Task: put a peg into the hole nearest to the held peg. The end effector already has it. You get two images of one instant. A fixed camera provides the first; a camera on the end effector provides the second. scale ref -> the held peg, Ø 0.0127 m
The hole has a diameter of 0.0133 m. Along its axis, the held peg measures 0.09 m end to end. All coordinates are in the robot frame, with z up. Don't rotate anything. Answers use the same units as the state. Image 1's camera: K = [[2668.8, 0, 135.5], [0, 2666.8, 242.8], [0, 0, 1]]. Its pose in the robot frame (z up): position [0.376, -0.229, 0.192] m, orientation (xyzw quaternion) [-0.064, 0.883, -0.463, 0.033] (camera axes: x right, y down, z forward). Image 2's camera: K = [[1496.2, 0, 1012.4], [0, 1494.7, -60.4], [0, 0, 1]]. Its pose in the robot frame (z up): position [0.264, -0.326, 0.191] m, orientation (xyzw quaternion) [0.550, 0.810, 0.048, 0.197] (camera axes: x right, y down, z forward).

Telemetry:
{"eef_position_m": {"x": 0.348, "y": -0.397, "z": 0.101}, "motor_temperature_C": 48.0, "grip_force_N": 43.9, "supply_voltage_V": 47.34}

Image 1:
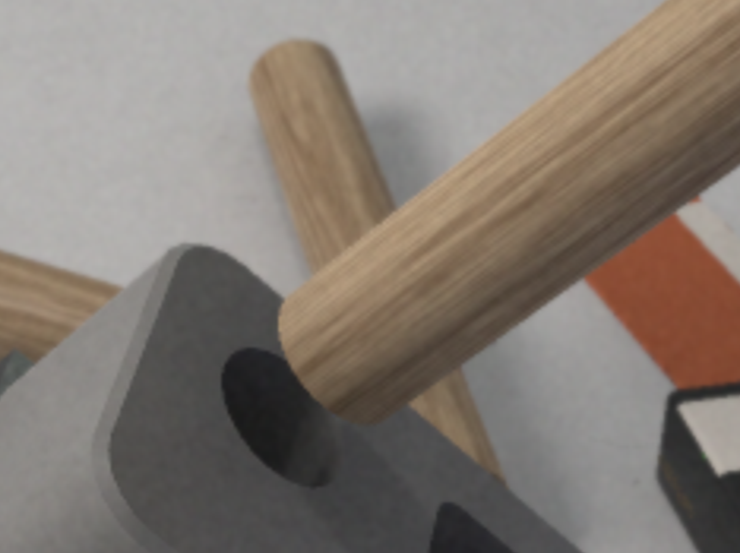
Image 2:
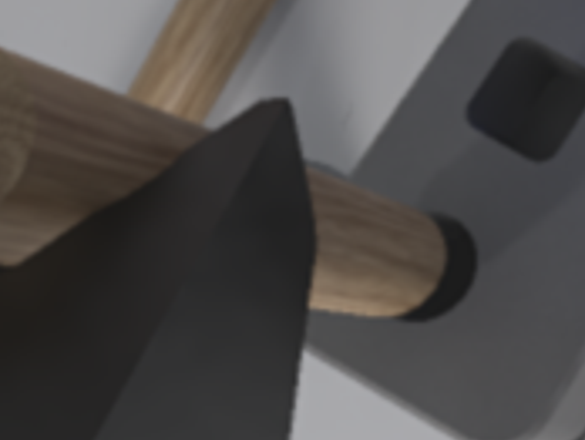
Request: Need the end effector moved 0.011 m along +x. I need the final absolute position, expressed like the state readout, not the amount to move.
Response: {"x": 0.359, "y": -0.397, "z": 0.101}
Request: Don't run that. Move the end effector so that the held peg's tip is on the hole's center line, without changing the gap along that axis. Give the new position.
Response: {"x": 0.348, "y": -0.396, "z": 0.101}
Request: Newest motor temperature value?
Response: 48.0 C
